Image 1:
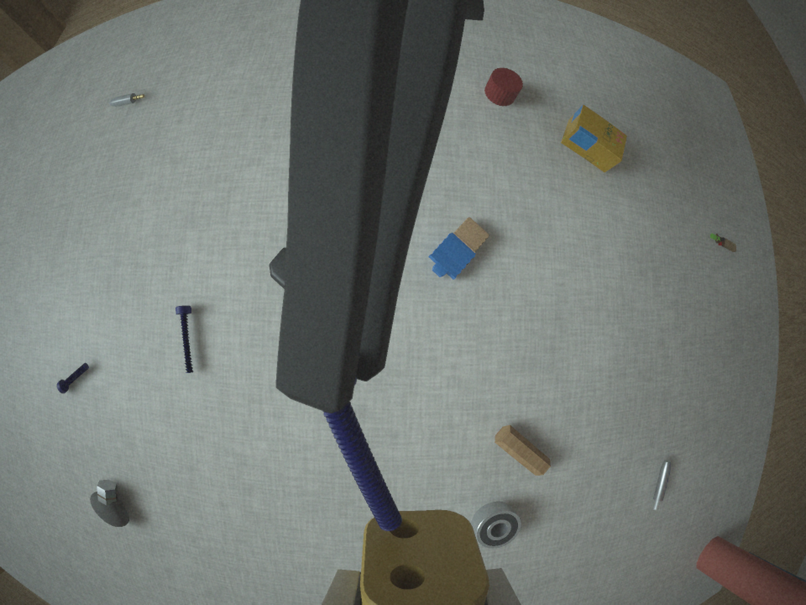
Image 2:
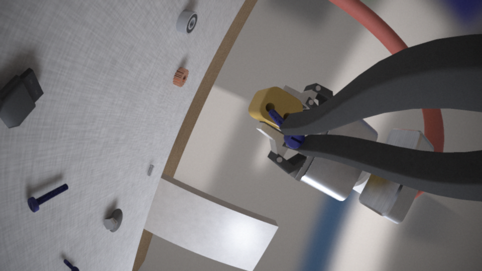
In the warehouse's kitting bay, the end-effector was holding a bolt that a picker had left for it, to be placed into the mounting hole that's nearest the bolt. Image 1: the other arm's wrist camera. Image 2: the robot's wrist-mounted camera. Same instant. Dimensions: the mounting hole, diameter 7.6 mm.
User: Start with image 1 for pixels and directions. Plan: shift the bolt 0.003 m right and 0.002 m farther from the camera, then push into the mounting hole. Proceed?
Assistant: No. Tilt the bolt's rear end 16.8° right and 7.0° farther from the camera, pivoting on its tip. Then make that move, and slide it straight in.
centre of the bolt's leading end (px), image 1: x=391, y=522
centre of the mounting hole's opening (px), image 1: x=404, y=528
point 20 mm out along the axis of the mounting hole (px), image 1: x=405, y=466
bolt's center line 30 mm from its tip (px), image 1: x=346, y=430
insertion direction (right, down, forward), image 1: [-0.01, 0.99, 0.13]
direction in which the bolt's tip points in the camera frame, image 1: [0.28, 0.93, 0.24]
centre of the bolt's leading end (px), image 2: x=272, y=112
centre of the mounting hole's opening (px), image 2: x=270, y=107
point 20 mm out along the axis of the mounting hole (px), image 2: x=280, y=107
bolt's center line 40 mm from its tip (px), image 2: x=293, y=136
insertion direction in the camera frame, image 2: [-0.22, -0.13, 0.97]
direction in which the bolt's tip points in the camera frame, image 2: [-0.17, -0.43, 0.89]
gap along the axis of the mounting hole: 0.004 m
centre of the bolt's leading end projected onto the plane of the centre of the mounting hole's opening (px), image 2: x=270, y=112
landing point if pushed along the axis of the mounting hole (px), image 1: x=391, y=533
